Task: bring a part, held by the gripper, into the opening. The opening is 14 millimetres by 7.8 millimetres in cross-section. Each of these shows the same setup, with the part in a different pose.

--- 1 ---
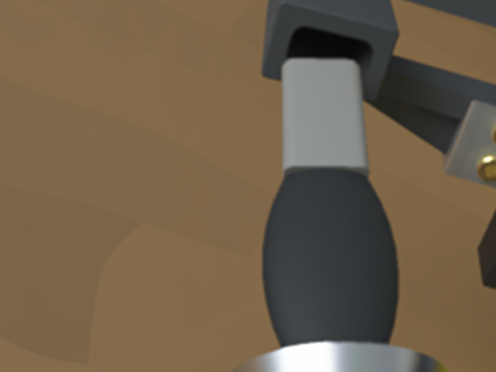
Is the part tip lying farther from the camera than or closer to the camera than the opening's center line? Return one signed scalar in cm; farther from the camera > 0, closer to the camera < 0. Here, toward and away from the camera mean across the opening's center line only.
0.14
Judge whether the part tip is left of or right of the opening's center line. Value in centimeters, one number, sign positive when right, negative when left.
-0.17
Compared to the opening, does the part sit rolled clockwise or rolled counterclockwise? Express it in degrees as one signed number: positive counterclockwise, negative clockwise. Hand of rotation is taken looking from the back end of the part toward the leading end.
12

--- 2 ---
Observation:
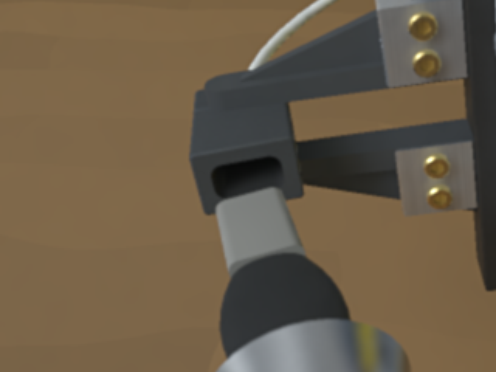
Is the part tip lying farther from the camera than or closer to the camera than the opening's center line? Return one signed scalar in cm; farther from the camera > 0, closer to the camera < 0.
-0.01
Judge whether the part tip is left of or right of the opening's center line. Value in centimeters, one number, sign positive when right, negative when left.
0.03
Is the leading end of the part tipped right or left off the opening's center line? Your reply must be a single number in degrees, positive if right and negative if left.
-6
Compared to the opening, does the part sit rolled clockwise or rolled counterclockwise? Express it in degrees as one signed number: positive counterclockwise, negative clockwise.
1

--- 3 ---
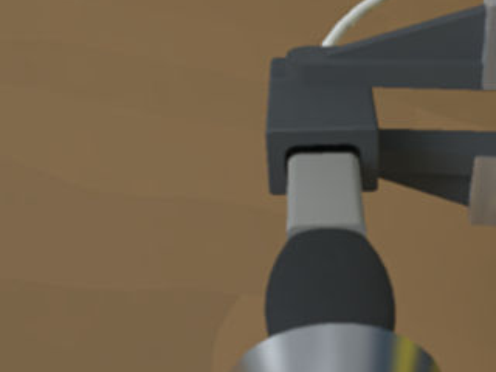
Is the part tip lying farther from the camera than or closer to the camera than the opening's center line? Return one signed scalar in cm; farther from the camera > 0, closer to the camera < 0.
0.00
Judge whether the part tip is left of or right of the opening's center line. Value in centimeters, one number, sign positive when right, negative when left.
0.00
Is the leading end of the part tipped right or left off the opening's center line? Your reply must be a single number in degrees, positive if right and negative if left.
0
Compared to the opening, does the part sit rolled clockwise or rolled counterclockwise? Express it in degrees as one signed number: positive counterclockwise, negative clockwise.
0

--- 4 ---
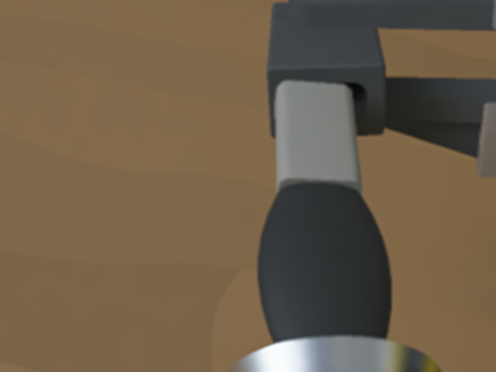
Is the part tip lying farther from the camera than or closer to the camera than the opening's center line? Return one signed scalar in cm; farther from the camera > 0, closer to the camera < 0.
-0.36
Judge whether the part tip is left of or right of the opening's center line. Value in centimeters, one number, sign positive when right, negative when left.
-0.23
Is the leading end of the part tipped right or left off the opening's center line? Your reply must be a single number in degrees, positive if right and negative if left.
-1
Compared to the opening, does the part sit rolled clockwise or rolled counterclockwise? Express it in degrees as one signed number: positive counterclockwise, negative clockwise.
-8

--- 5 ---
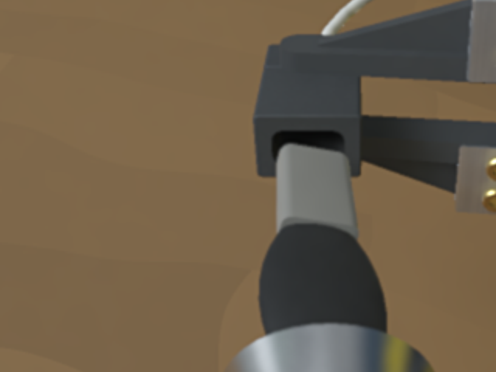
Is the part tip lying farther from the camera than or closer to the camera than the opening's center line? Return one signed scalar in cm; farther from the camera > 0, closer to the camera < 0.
-0.27
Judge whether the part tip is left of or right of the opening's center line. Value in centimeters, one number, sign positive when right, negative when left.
0.10
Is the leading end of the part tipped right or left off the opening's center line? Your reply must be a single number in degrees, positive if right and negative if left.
-5
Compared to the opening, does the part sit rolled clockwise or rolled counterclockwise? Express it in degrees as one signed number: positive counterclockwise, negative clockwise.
-14

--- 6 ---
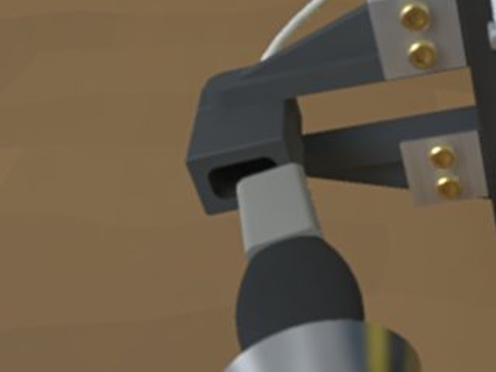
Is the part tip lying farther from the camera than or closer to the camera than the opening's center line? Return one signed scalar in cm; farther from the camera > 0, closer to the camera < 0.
-0.63
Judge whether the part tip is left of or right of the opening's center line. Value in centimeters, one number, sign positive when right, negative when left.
0.53
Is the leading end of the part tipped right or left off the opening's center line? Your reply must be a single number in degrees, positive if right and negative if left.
-7
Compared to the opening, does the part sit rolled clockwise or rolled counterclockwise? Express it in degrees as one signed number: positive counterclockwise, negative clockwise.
1

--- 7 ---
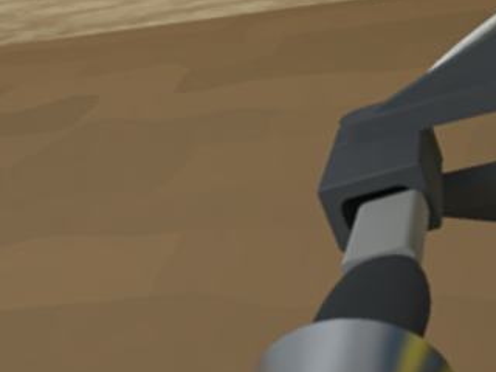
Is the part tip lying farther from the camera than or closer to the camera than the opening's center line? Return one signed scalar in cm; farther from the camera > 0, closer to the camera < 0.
-0.05
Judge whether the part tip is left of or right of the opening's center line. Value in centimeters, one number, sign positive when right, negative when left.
0.28
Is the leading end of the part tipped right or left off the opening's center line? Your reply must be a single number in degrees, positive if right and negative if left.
2
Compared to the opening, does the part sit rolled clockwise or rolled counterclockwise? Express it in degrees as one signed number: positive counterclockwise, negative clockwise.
2

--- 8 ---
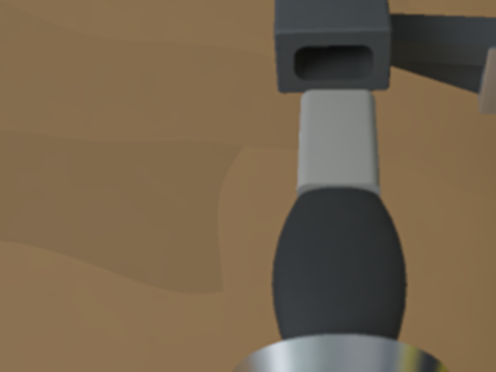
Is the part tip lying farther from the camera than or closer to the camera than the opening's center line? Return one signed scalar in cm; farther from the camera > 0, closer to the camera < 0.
0.15
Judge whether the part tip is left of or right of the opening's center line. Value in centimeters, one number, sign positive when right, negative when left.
0.03
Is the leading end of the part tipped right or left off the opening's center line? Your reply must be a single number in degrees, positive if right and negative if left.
2
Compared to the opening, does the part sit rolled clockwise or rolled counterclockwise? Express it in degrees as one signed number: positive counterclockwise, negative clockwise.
0
